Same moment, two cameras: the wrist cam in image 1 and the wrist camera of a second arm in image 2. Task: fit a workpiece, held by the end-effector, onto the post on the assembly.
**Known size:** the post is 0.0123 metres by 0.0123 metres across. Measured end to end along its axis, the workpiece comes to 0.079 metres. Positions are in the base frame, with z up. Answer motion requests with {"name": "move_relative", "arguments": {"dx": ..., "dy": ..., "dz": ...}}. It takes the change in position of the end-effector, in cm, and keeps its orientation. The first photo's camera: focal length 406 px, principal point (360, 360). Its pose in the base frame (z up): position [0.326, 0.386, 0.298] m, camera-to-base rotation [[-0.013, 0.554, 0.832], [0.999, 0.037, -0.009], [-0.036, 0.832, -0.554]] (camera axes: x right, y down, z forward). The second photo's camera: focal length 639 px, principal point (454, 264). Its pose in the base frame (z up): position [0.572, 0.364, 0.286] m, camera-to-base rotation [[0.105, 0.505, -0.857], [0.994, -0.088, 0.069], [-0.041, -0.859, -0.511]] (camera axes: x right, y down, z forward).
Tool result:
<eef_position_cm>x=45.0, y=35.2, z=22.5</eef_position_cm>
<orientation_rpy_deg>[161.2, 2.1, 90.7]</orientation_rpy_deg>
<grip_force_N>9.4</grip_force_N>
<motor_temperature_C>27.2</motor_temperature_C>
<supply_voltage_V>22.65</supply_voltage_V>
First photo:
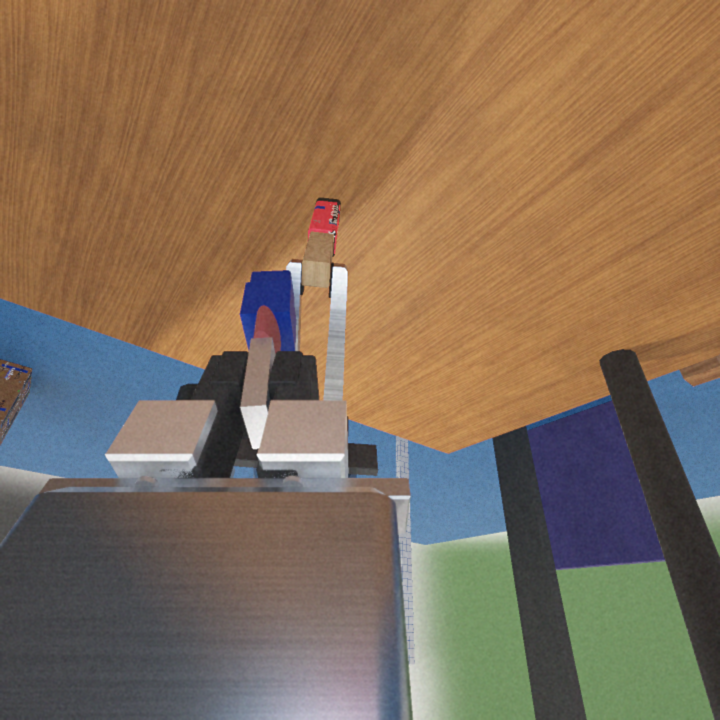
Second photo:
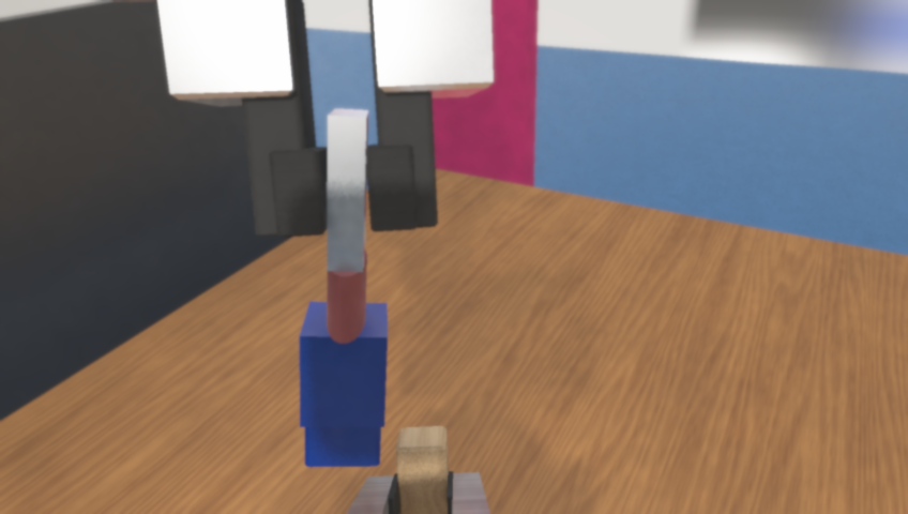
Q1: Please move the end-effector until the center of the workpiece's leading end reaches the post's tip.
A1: {"name": "move_relative", "arguments": {"dx": -0.4, "dy": 1.9, "dz": -0.4}}
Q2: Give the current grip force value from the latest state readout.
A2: 9.4 N
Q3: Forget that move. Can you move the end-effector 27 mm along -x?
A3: {"name": "move_relative", "arguments": {"dx": -2.7, "dy": 0.0, "dz": 0.0}}
